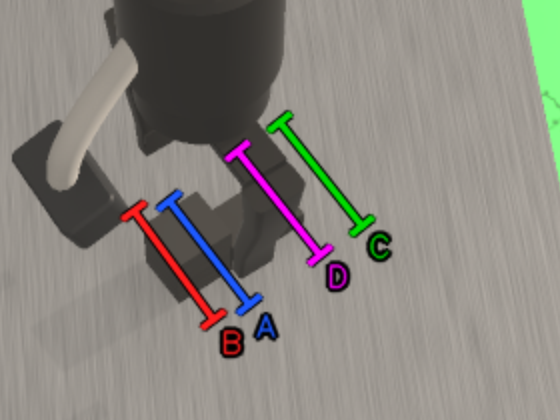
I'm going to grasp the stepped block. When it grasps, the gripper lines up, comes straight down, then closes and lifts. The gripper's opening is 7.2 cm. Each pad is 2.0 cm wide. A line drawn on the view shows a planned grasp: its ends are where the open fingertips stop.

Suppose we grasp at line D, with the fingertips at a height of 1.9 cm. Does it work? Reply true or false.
false
